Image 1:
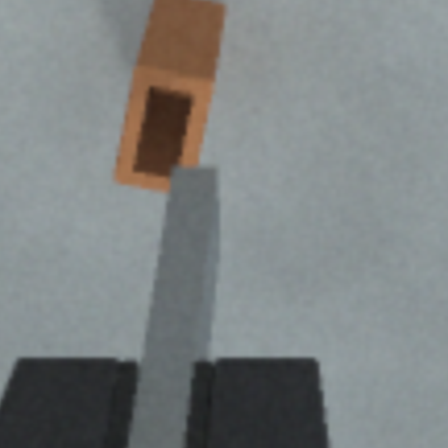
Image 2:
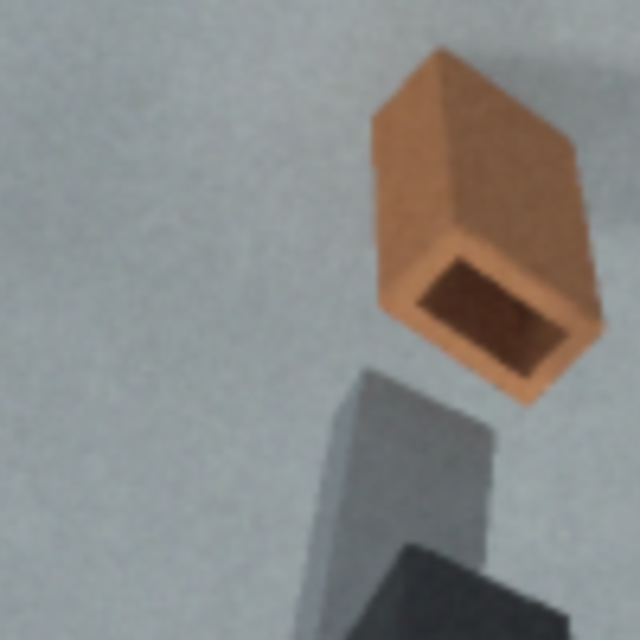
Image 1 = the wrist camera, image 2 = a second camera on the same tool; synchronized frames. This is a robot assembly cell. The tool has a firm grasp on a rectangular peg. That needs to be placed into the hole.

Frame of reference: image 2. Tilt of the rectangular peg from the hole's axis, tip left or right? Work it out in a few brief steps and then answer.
Tip at [415, 418]
10 mm back along its center line: [405, 493]
If it were straight, that would be at [420, 501]
The difference has a component of 14.4 px left
At about 14.84 px/mm, that's 14.4 / 14.84 = 1.0 mm
Its back end leans asin(1.0 / 10) = 6° that way, so its tip points right
Answer: Right
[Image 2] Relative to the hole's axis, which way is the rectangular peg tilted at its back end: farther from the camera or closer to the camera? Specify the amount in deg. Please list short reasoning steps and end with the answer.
If it were straight, the rectangular peg would be seen about 34° from end-on
It's seen about 31° from end-on
Its back end leans 34 - 31 = 3° closer to the camera, so its tip points farther from the camera
Answer: Closer, 3 deg
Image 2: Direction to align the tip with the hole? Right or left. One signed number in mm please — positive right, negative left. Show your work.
Tip at [415, 418], hole at [492, 318]
Gap along the axis ≈ 10.1 mm
Pushed straight in, it lands at [411, 342]
Its miss has a component of 83.3 px left
Scale that way ≈ 13.61 px/mm
Offset = 83.3 / 13.61 = 6.1 mm
Answer: 6.1
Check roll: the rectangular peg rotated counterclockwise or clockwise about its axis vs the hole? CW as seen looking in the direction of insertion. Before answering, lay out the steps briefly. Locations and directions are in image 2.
Across its tip, its midline runs from [357, 391] to [472, 446]
Matched to the hole, that would run from [365, 381] to [465, 455]
So it's rolled about 12° counterclockwise
Answer: Counterclockwise
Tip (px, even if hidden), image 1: [197, 204]
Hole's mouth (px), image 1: [163, 133]
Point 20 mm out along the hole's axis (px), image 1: [147, 203]
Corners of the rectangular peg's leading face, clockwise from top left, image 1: [179, 168], [212, 168], [214, 240], [182, 240]
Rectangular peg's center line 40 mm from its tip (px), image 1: [167, 428]
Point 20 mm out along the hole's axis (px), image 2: [509, 474]
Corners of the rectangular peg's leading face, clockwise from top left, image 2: [368, 371], [484, 427], [461, 464], [346, 410]
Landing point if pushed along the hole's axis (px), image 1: [202, 168]
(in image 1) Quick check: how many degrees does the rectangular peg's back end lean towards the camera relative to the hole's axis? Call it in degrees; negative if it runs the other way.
-7
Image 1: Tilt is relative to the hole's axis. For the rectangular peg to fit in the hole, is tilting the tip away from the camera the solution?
Yes
